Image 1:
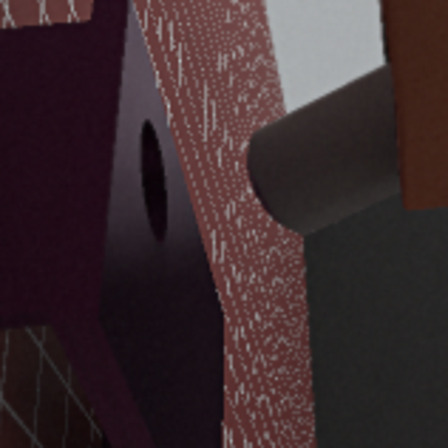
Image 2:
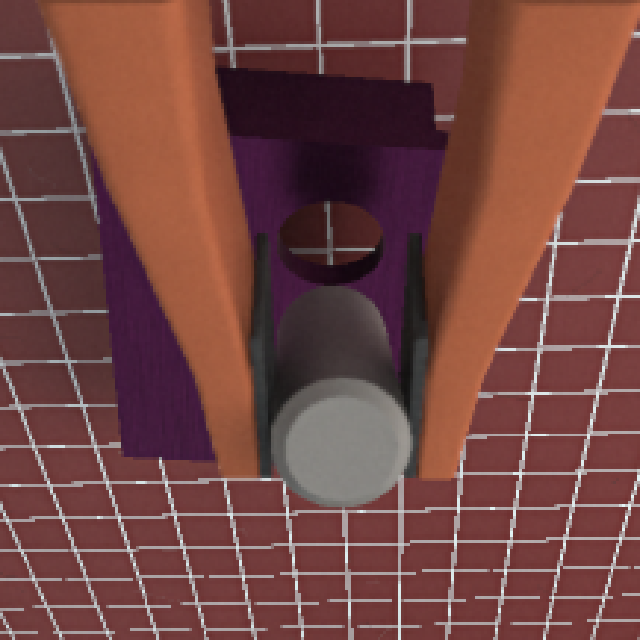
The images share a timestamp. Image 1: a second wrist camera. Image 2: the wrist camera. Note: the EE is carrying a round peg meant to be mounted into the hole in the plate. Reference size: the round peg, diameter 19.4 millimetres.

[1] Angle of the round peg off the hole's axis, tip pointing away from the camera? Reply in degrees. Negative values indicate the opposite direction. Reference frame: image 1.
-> 22

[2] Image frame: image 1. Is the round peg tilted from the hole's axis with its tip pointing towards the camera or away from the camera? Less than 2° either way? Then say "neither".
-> away

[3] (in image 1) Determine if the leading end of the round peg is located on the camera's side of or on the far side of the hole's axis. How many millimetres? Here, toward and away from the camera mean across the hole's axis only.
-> far side, 3.8 mm

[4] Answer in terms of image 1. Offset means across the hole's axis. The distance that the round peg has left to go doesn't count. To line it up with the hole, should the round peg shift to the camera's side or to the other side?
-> the camera's side

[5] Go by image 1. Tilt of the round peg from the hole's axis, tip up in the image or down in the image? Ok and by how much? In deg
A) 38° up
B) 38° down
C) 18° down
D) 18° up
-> C

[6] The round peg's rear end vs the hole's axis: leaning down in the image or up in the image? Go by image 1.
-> up

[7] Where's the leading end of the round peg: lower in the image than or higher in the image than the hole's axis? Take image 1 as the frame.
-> lower

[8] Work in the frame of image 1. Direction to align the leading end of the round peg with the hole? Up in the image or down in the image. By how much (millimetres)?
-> up, 2.8 mm

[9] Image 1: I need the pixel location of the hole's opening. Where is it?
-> [154, 181]

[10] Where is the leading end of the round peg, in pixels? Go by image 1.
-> [274, 185]

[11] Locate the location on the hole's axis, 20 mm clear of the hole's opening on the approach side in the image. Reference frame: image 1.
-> [278, 168]

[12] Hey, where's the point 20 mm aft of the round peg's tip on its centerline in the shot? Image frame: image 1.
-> [376, 136]

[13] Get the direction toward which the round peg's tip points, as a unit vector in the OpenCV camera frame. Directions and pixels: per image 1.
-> [-0.87, 0.40, 0.30]

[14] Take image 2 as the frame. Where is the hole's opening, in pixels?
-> [330, 245]

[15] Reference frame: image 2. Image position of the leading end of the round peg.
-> [331, 336]

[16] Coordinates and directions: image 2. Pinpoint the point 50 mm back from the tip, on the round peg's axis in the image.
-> [340, 440]

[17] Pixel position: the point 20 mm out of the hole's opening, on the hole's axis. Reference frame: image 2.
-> [330, 321]

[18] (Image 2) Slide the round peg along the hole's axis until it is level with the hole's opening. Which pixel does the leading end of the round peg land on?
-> [331, 264]

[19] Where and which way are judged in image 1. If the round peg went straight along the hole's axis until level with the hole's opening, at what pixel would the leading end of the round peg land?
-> [160, 197]
